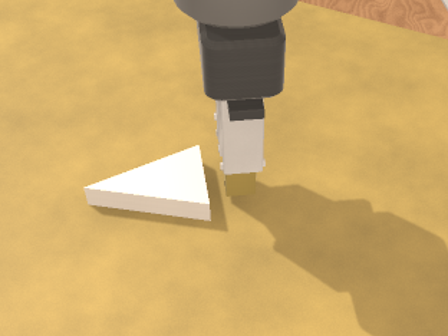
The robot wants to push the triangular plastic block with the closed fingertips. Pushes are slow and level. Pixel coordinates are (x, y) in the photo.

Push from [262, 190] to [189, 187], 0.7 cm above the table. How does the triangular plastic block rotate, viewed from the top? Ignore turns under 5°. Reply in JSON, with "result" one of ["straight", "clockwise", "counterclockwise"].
{"result": "straight"}
